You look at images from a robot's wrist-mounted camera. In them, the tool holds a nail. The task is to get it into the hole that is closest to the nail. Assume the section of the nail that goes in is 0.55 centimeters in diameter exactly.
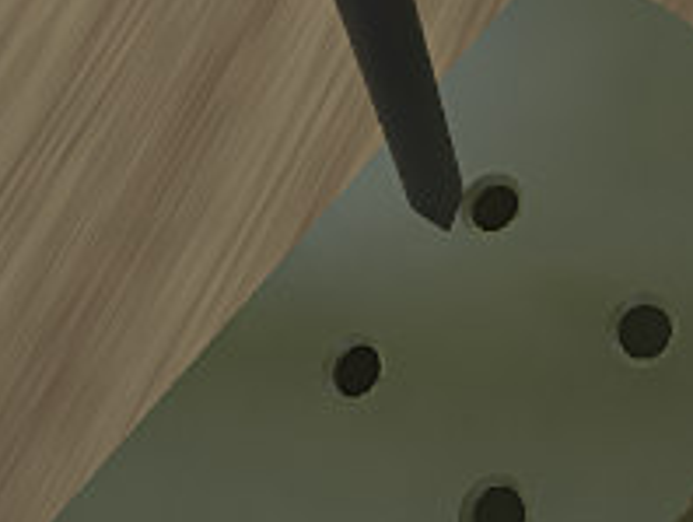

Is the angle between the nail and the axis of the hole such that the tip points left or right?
left

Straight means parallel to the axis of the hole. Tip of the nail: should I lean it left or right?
Right.

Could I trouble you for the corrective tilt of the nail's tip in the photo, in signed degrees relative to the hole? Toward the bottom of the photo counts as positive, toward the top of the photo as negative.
-7°

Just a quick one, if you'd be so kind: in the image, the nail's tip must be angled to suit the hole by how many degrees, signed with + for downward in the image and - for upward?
-7°

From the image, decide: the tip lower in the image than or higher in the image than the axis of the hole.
lower

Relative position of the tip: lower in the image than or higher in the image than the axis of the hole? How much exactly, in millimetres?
6.4 mm lower
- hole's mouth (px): [491, 204]
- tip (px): [446, 228]
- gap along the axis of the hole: 10.9 mm
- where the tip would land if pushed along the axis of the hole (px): [486, 257]
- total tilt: 17°
